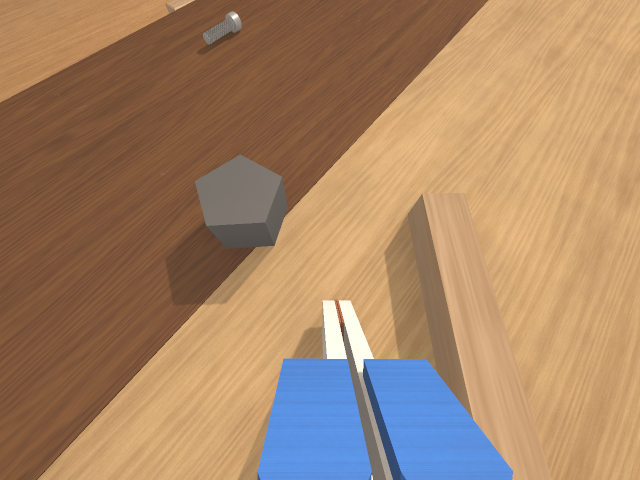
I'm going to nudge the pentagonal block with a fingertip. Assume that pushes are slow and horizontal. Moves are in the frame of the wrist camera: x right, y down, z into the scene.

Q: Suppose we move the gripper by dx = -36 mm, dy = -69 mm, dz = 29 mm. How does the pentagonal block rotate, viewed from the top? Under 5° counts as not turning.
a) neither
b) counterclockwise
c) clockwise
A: b

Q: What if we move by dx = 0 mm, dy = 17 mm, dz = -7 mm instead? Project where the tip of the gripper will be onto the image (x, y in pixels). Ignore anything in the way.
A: [336, 358]

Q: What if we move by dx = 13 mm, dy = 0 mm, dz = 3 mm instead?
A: [362, 314]
